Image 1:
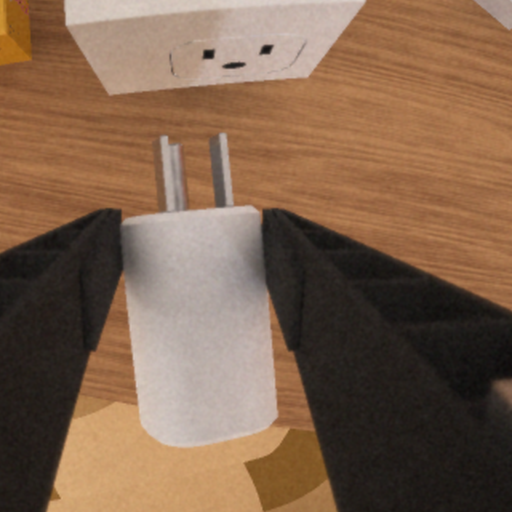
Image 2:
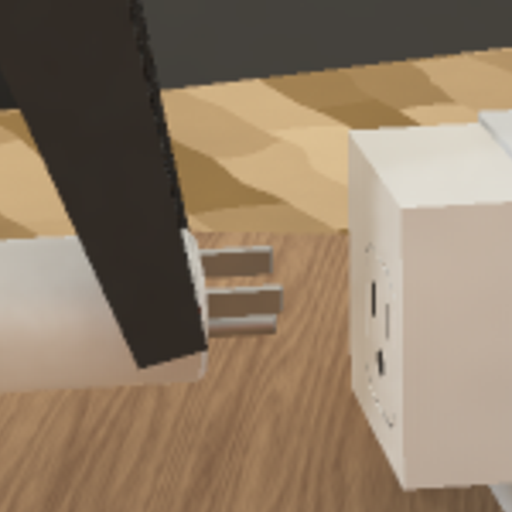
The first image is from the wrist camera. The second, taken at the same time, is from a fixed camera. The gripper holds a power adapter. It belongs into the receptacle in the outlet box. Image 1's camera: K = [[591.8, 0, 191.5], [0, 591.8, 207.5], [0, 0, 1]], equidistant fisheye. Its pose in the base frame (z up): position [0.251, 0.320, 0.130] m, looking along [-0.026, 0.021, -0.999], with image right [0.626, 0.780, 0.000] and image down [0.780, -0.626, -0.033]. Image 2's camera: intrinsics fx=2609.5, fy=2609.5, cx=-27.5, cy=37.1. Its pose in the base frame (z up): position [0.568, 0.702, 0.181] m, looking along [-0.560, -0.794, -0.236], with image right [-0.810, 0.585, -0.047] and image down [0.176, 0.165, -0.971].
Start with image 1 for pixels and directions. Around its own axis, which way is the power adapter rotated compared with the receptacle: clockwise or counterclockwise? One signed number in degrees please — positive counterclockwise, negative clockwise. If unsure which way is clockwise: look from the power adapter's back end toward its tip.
-19
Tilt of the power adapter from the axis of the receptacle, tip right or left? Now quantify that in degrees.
0°
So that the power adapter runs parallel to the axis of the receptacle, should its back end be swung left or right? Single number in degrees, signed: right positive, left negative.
0
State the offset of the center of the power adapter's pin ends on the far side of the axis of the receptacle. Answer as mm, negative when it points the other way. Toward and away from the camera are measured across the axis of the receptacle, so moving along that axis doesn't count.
-4
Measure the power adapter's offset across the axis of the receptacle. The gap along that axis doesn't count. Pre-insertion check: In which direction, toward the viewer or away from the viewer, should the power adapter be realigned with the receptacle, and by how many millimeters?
Away from the viewer, 4 mm
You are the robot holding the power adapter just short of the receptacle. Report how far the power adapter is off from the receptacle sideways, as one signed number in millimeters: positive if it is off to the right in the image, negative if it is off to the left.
-14 mm
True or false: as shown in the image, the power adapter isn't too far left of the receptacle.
False
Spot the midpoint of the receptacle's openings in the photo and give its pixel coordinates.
x=236, y=58
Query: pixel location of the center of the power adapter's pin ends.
x=181, y=140
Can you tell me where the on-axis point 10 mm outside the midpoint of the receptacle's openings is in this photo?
x=240, y=101
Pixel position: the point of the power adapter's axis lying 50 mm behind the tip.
x=203, y=369
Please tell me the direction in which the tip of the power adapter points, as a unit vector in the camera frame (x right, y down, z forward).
[-0.10, -0.99, 0.03]
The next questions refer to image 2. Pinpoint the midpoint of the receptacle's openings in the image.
x=380, y=335
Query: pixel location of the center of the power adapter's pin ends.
x=276, y=299
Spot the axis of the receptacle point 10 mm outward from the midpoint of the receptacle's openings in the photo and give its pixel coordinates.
x=329, y=338
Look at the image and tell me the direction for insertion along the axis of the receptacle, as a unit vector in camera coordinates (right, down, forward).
[1.00, -0.06, 0.03]
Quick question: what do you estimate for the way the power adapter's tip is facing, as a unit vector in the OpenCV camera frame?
[1.00, -0.06, 0.03]
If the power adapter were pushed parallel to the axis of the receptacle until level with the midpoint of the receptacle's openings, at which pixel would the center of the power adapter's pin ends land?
x=366, y=294
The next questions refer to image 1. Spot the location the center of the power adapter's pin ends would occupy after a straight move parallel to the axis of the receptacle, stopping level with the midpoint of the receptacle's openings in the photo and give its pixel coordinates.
x=173, y=59
